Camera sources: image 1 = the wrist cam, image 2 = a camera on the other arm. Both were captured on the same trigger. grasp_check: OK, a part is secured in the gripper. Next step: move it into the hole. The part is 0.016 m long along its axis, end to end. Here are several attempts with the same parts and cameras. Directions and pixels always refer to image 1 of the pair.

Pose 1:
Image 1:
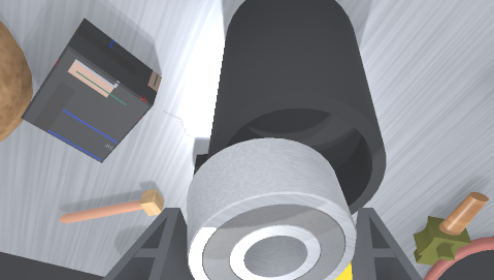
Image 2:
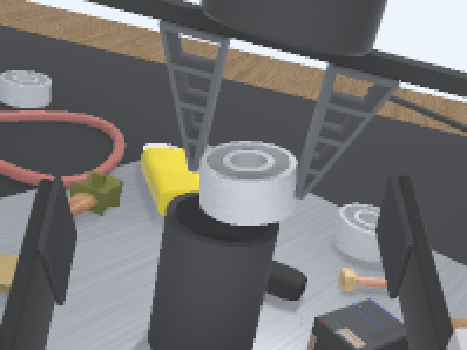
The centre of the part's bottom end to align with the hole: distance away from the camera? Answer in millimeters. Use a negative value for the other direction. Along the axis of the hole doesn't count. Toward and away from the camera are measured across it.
-2

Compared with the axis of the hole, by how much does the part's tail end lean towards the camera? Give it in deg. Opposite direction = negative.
3

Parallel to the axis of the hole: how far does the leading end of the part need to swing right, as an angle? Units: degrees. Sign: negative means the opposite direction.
8

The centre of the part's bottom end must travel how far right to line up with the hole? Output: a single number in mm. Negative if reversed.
8

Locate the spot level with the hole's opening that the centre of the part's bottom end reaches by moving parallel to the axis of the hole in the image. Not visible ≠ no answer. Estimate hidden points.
(265, 181)

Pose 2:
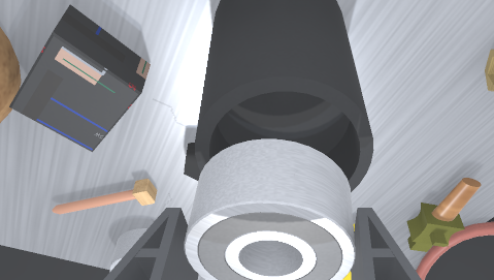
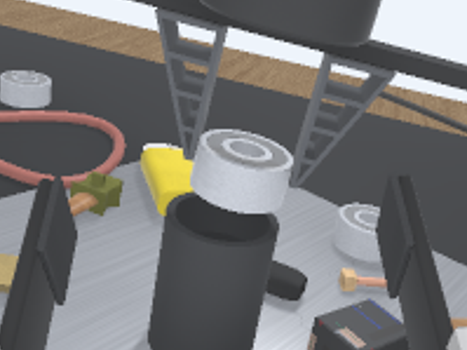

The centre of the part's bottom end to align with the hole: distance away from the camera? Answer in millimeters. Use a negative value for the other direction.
-3

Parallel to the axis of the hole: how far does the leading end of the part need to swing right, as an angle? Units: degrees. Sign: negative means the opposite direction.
-4

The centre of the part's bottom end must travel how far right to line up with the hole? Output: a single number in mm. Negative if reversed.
3

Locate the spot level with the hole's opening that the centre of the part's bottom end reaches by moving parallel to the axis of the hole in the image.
(274, 168)

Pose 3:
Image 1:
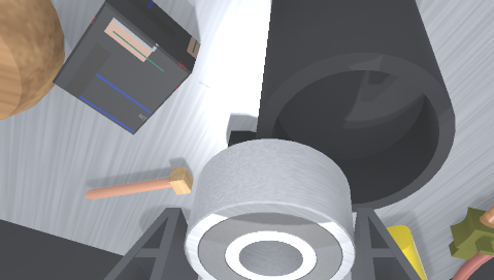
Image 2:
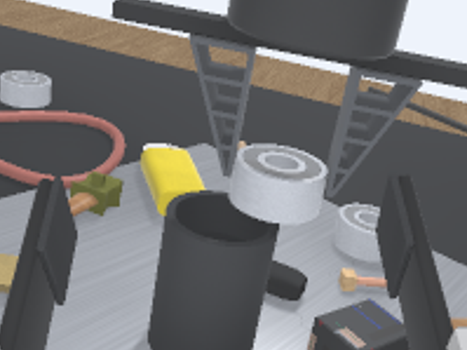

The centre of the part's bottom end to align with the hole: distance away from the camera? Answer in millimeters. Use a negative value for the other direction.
-11

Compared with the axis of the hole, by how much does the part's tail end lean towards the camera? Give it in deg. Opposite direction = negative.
0

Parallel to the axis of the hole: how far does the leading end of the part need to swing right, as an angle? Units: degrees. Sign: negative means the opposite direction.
0

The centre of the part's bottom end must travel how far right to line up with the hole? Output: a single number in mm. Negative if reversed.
18

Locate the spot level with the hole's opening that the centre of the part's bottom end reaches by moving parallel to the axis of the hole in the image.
(275, 184)
